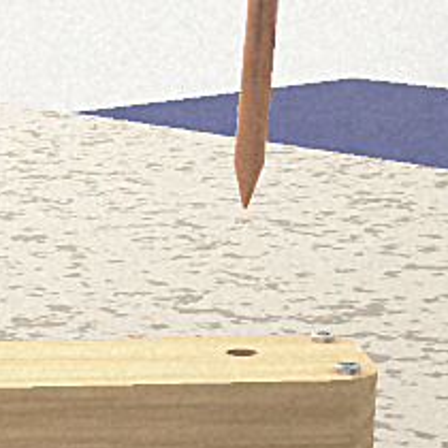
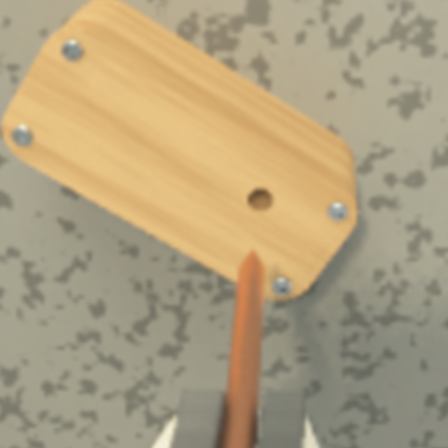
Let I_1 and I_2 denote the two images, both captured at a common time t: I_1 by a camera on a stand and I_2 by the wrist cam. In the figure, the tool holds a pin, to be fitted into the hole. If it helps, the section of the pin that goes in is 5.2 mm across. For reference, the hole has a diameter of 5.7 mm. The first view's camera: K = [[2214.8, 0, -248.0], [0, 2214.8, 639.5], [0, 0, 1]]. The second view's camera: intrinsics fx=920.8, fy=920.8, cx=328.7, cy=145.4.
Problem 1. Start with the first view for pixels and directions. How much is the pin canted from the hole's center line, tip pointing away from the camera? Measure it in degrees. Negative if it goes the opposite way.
-0.7

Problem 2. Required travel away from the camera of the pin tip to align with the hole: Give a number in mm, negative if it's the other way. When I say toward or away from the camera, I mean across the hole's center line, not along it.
-1.1
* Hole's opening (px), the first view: (241, 352)
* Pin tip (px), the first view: (244, 208)
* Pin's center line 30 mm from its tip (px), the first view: (260, 29)
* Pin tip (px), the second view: (253, 250)
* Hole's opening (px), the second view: (260, 199)
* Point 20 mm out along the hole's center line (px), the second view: (253, 243)
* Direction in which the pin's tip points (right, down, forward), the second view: [-0.04, -0.40, 0.92]
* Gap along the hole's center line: 25.3 mm
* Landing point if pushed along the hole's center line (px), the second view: (262, 195)
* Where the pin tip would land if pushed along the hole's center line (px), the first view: (239, 351)
